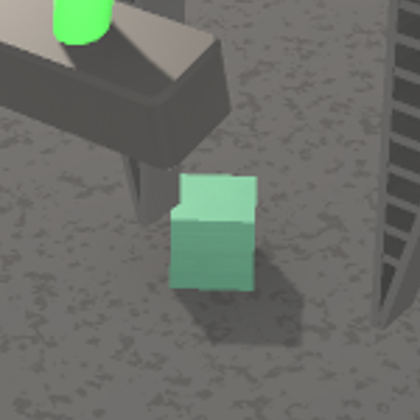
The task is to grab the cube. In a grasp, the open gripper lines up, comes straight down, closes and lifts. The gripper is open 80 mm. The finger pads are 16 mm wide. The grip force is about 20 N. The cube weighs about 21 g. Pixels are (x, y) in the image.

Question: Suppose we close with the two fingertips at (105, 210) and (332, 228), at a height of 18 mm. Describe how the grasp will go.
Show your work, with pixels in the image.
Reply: Way in: clear.
The fingers overlap it by 11 mm from their tips.
Width at the pads: 29 mm
Once gripped, the pads press on it head-on.
Weight: about 21 g
Center of mass: (213, 232), 2 mm horizontally from the middle of where it's gripped
The pads can hold that.
Answer: It's held firmly, and lifts cleanly.
